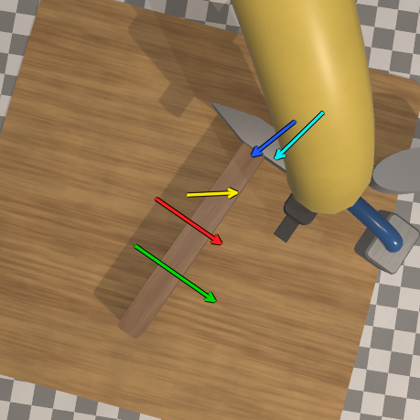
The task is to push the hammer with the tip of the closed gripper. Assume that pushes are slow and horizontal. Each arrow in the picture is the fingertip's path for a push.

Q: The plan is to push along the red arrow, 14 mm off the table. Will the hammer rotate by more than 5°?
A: Yes.
